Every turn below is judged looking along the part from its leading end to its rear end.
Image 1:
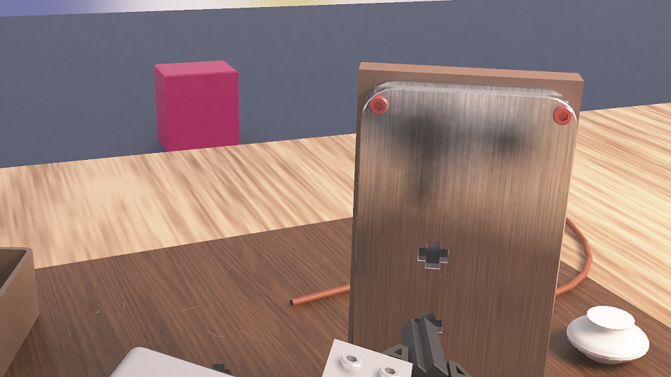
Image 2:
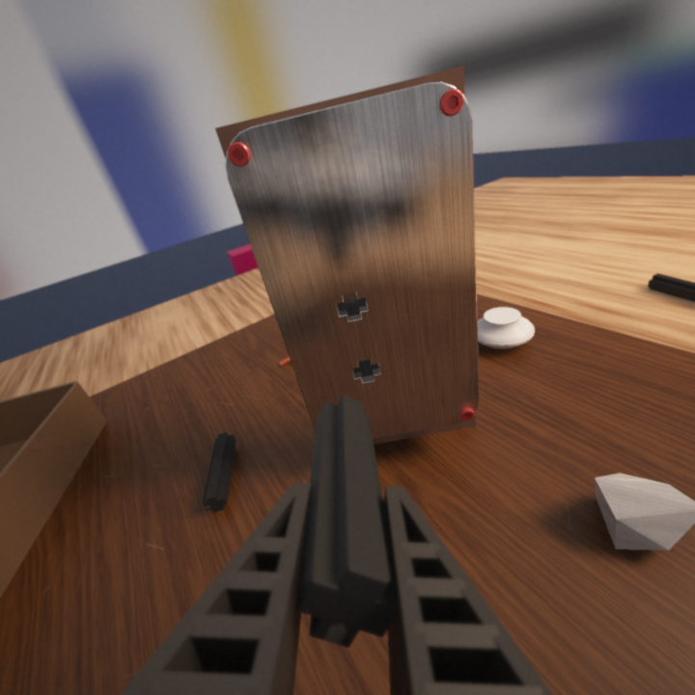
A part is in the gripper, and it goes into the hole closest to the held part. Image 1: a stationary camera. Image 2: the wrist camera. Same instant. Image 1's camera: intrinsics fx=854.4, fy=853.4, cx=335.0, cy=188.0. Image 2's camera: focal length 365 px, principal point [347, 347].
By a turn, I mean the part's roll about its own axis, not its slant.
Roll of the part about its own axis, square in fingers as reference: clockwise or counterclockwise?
Counterclockwise
